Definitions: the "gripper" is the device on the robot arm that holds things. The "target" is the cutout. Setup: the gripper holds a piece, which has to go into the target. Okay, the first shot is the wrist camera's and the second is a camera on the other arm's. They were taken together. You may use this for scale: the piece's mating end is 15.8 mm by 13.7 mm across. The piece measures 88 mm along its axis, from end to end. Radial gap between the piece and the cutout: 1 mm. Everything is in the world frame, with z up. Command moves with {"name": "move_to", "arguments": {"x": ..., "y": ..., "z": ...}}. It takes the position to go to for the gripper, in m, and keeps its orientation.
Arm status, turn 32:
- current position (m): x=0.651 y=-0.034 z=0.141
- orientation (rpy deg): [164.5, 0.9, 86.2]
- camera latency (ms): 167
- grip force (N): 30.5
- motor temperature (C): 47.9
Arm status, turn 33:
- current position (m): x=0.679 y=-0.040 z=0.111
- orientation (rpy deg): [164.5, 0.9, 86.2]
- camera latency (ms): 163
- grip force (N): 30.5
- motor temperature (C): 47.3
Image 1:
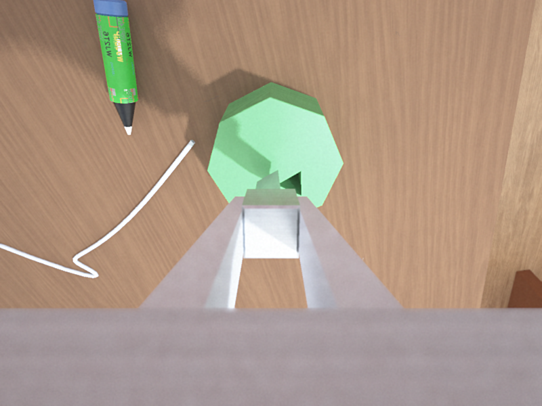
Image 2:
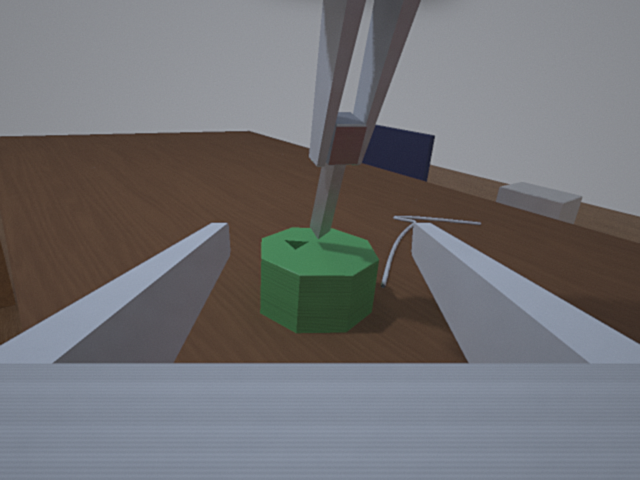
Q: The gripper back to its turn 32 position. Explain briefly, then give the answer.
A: Now at x=0.679 y=-0.040 z=0.111
Move by x=-0.028 y=0.006 z=0.030
x: 0.679 - 0.028 = 0.651
y: -0.040 + 0.006 = -0.034
z: 0.111 + 0.030 = 0.141
Final answer: {"name": "move_to", "arguments": {"x": 0.651, "y": -0.034, "z": 0.141}}
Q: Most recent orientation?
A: [164.5, 0.9, 86.2]
